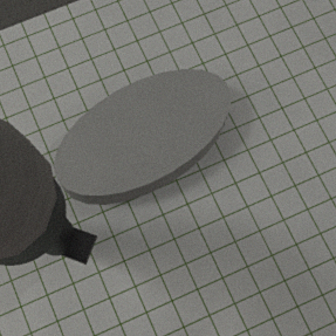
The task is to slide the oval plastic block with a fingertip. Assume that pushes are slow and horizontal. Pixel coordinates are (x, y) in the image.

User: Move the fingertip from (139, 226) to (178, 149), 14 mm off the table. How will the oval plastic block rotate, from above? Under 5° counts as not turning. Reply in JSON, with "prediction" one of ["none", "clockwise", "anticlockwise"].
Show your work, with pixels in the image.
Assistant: In the image, it goes mostly up.
The center of mass is at (144, 137).
The push's line passes right of the center of mass.
Pushing up, right of the center of mass, turns it counterclockwise.
Answer: {"prediction": "anticlockwise"}
